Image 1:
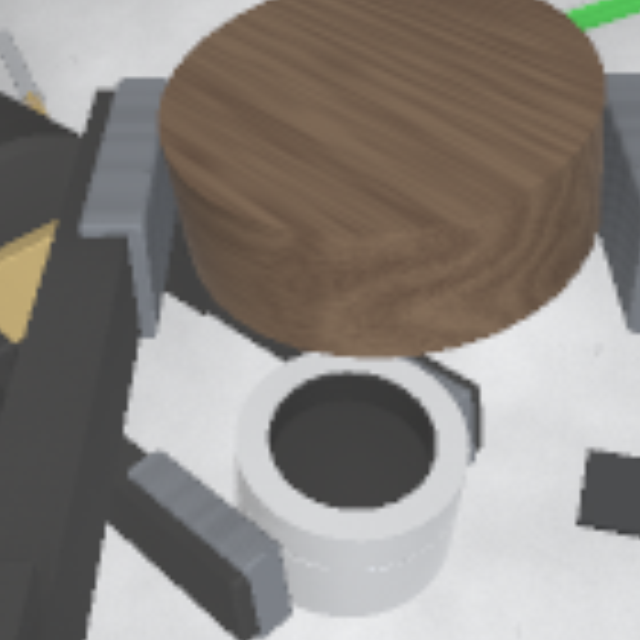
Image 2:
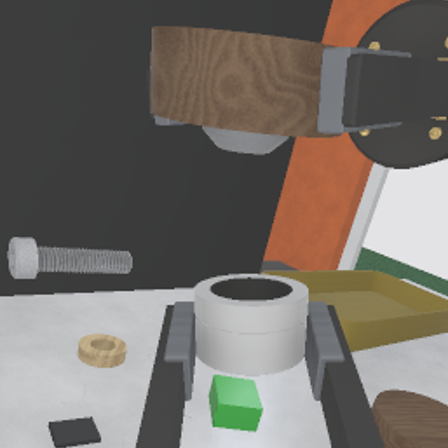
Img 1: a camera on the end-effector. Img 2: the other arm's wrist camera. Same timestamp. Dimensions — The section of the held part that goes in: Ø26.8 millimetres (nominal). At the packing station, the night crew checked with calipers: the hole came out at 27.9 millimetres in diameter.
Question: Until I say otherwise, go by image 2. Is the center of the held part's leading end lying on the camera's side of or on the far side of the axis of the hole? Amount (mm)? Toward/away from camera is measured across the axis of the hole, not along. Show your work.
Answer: Image 2: leading end at x=243, y=148, hole at x=251, y=288
Image 1: leading end at x=396, y=244, hole at x=352, y=437
Let g be the gap along the axis, d the offset away from image 2's camera, and s the offset to the right in image 2
s ≈ -3.1 mm
In image 2 it looks 43.5 mm out along the axis: 0.96 g + 0.28 d = 43.5
In image 1 it looks 3.4 mm across the axis (right is positive): 0.73 d - 0.68 s = 3.4
Solving: g = 44.8 mm, d = 1.8 mm
Final answer: 1.8 mm to the far side
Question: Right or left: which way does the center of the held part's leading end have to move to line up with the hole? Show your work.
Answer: Leading end at x=243, y=148, hole at x=251, y=288
Gap along the axis ≈ 44.8 mm
Pushed straight in, it lands at x=242, y=286
Its miss has a component of 9.0 px left
Scale that way ≈ 2.86 px/mm
Offset = 9.0 / 2.86 = 3.1 mm
Final answer: Right
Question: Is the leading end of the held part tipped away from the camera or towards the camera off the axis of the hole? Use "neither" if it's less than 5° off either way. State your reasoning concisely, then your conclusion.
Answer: If it were straight, the held part would be seen about 90° from end-on
It's seen about 83° from end-on
Its tail end leans 90 - 83 = 7° towards the camera, so its leading end points away from the camera
Final answer: Away
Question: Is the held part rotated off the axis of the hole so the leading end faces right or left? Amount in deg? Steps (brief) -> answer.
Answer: Leading end at x=243, y=148
20 mm back along its center line: x=251, y=75
If it were straight, that would be at x=244, y=76
The difference has a component of 7.5 px right
At about 3.39 px/mm, that's 7.5 / 3.39 = 2.2 mm
Its tail end leans asin(2.2 / 20) = 6° that way, so its leading end points left
Final answer: 6° left
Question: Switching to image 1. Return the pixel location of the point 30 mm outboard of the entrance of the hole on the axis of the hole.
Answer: x=365, y=317
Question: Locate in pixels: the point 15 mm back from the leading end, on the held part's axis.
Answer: x=387, y=164
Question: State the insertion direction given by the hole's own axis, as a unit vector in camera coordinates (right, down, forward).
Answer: [-0.06, 0.75, 0.66]
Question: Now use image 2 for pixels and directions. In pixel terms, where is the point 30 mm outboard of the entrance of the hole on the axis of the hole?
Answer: x=252, y=198
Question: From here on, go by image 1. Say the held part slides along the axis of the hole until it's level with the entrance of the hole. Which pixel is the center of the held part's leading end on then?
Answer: x=373, y=433
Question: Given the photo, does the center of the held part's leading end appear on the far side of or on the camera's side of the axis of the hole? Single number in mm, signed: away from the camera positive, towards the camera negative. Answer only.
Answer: 1.2
